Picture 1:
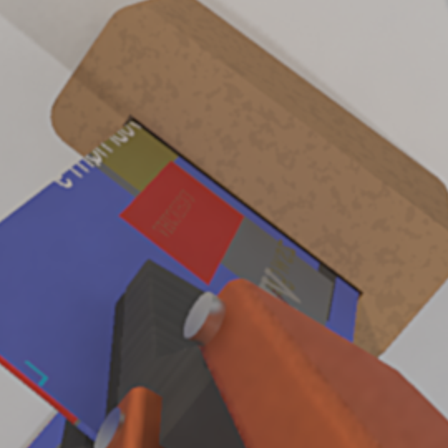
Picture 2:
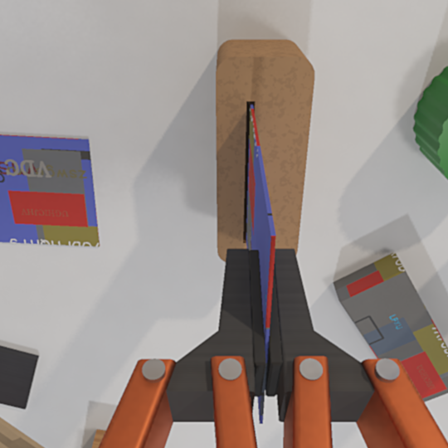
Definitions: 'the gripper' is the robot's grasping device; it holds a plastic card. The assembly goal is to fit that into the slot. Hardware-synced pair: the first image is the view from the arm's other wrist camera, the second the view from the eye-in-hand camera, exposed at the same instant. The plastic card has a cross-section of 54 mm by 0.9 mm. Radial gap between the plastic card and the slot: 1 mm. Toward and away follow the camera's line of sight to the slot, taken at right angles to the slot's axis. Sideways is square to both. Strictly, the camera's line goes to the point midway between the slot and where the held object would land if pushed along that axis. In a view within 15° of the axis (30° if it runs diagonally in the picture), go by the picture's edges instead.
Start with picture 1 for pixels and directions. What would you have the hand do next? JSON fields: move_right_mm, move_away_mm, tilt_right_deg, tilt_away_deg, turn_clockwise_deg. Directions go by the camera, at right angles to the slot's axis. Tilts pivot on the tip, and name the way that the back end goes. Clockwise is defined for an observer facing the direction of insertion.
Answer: {"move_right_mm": -0.1, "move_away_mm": 0.3, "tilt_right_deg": 0, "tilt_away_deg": 0, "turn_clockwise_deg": 0}
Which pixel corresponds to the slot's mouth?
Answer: (240, 207)
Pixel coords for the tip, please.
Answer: (242, 207)
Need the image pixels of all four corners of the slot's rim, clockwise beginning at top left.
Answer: (130, 114), (364, 292), (355, 303), (122, 125)
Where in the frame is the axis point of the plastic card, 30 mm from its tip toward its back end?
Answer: (212, 262)
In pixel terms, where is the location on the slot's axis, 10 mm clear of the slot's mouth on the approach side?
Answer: (231, 223)
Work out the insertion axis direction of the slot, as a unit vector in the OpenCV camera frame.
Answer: [0.24, -0.14, 0.96]
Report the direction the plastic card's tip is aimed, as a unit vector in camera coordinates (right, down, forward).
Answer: [0.24, -0.14, 0.96]
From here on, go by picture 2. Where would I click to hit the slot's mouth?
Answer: (248, 178)
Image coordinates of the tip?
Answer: (249, 178)
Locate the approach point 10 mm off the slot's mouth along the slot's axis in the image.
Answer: (249, 190)
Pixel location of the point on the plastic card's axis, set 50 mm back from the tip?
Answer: (257, 252)
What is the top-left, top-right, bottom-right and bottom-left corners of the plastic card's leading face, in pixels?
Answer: (250, 109), (252, 109), (248, 238), (246, 238)
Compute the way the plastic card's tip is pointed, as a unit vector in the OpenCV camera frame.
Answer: [0.00, -0.54, 0.84]
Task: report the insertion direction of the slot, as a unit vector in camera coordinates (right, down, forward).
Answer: [0.00, -0.54, 0.84]
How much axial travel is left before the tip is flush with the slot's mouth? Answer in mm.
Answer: 0.3 mm
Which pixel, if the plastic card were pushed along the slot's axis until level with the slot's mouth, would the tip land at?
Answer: (249, 178)
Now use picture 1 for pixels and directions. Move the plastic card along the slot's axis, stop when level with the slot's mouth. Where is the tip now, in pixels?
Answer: (242, 206)
